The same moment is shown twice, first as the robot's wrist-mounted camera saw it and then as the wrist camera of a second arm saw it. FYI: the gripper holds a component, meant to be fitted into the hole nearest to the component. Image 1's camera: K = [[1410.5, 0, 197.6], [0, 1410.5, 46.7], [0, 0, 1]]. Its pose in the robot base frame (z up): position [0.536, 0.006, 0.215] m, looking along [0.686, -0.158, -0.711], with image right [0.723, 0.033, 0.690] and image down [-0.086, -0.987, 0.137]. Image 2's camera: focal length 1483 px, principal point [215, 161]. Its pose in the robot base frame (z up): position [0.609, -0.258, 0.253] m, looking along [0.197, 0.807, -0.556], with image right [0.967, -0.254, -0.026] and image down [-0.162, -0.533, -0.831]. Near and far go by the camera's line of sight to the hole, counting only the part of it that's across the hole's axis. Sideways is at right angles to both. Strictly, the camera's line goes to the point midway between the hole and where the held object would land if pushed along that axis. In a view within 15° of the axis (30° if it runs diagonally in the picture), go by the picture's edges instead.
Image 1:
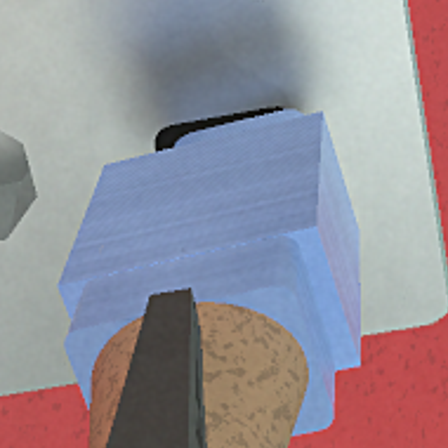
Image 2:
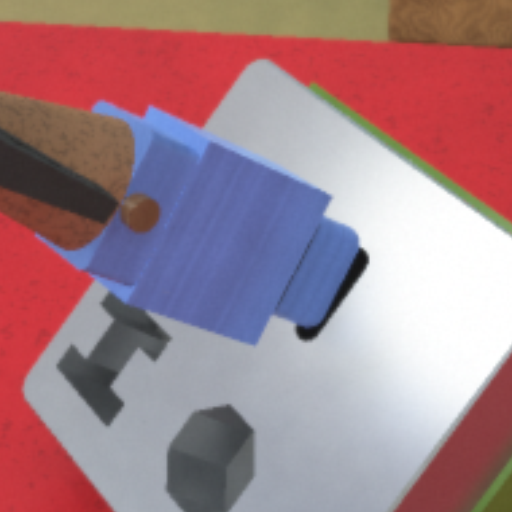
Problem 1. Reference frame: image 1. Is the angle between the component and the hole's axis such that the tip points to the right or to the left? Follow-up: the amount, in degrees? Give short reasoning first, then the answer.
Tip at [242, 138]
50 mm back along its center line: [210, 314]
If it were straight, that would be at [255, 323]
The difference has a component of 43.9 px to the left
At about 8.54 px/mm, that's 43.9 / 8.54 = 5.1 mm
Its back end leans asin(5.1 / 50) = 6° that way, so its tip points to the right
Answer: 6 degrees right
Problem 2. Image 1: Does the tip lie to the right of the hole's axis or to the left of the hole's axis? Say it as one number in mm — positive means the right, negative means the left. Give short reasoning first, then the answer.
Tip at [242, 138], hole at [225, 135]
Gap along the axis ≈ 2.8 mm
Pushed straight in, it lands at [242, 130]
Its miss has a component of 16.7 px to the right
Scale that way ≈ 6.58 px/mm
Offset = 16.7 / 6.58 = 2.5 mm
Answer: 2.5
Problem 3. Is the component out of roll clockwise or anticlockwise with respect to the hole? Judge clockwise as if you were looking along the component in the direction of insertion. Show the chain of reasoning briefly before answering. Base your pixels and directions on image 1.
Across its tip, its midline runs from [178, 154] to [307, 122]
Matched to the hole, that would run from [176, 147] to [309, 129]
So it's rolled about 6° anticlockwise
Answer: anticlockwise
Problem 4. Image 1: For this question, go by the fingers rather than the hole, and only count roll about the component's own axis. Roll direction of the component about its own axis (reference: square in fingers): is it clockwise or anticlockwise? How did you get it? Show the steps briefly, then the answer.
Across its tip, its midline runs from [178, 154] to [307, 122]
Square in the fingers, that would run from [176, 147] to [309, 129]
So it's rolled about 7° anticlockwise
Answer: anticlockwise
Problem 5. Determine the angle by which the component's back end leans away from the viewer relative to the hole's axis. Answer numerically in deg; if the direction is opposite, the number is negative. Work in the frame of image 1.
-2
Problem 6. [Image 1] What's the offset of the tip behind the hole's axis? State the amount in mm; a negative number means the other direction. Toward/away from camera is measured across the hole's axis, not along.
-0.6
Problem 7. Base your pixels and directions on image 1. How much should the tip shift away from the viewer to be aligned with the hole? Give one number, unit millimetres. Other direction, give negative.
0.6
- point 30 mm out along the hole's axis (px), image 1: [229, 232]
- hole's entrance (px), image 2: [331, 294]
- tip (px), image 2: [330, 278]
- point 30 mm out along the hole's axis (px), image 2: [241, 244]
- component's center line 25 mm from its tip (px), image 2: [245, 244]
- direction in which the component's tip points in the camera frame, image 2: [0.68, 0.30, 0.66]
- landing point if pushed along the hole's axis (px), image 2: [338, 282]
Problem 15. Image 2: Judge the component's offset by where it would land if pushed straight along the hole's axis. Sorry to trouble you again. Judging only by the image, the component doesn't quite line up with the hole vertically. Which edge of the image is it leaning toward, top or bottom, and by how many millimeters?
Top, 2.6 mm
